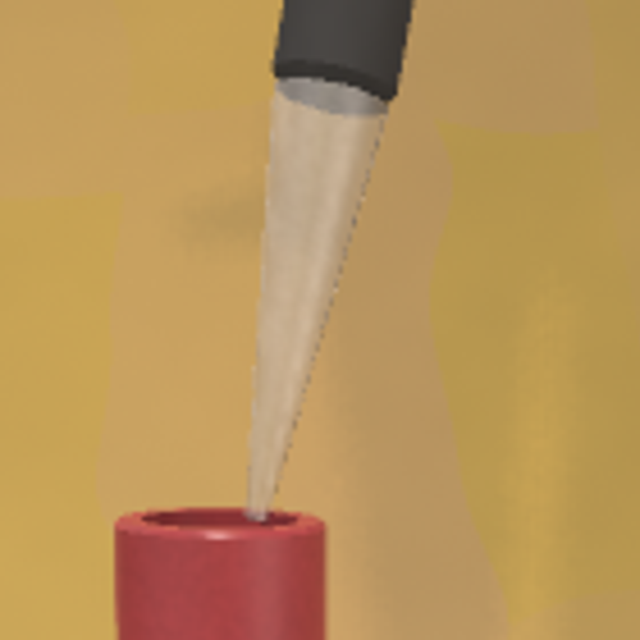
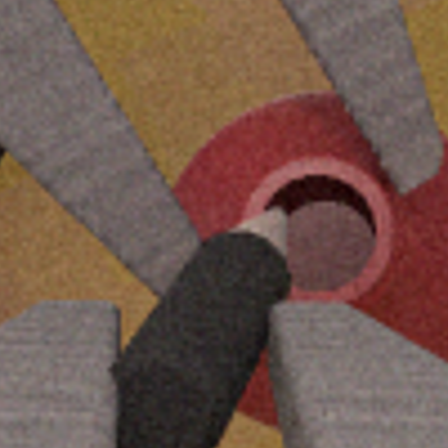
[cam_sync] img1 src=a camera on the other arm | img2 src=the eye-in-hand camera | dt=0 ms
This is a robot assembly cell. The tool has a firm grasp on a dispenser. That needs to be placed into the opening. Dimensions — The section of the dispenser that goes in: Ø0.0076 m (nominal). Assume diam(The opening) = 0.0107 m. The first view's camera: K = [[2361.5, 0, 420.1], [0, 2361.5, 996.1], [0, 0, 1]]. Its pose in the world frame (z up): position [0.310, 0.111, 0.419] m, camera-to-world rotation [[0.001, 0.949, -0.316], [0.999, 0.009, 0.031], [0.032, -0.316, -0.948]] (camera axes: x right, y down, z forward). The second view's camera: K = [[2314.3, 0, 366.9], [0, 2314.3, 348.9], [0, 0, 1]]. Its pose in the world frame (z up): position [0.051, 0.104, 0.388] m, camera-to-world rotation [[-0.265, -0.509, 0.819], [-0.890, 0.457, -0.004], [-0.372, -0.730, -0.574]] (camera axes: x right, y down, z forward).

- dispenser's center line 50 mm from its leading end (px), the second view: (199, 346)
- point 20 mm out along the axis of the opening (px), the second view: (310, 215)
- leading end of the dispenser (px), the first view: (255, 520)
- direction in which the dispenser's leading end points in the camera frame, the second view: [0.07, -0.24, 0.97]
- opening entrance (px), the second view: (317, 233)
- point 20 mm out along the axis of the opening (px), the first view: (218, 207)
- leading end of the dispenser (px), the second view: (277, 215)
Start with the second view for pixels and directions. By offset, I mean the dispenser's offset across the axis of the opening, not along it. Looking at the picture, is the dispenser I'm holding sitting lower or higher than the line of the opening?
higher
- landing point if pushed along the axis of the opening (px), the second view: (277, 216)
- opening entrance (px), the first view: (220, 519)
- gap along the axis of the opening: 0.3 mm
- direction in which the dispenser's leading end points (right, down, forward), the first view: [-0.19, 0.98, 0.10]
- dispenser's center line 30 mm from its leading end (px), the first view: (338, 61)
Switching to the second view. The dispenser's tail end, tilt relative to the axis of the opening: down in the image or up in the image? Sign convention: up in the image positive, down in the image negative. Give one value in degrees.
-15
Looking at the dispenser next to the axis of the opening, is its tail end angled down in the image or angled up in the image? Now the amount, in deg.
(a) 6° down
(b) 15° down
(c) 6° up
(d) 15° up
b
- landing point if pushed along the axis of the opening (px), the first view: (255, 525)
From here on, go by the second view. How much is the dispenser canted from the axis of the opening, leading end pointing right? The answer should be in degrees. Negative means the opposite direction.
4
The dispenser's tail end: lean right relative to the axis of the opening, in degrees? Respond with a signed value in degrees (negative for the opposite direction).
-4
